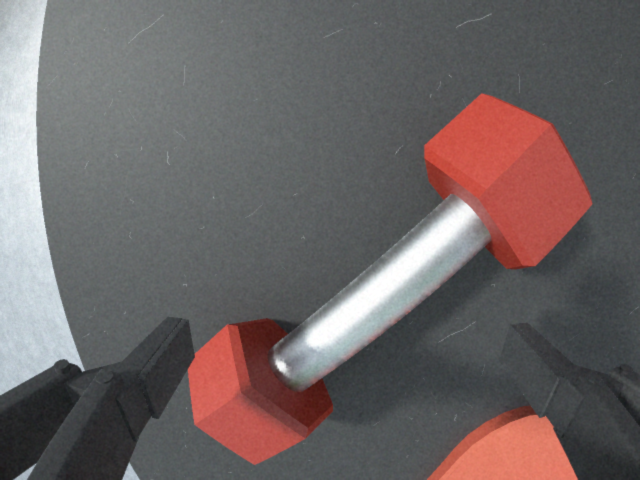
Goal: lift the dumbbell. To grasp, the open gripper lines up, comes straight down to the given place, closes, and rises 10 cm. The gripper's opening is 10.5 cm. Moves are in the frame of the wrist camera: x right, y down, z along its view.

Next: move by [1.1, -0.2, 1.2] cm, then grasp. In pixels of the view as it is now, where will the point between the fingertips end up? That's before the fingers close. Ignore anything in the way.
[380, 330]

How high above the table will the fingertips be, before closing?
4.7 cm

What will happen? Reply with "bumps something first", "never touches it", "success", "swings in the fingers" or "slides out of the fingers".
never touches it

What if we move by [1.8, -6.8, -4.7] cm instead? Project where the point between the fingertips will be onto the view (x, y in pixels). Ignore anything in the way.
[470, 56]

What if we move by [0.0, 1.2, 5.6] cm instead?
[342, 335]

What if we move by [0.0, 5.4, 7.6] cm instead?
[338, 394]

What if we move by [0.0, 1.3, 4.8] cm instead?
[343, 341]
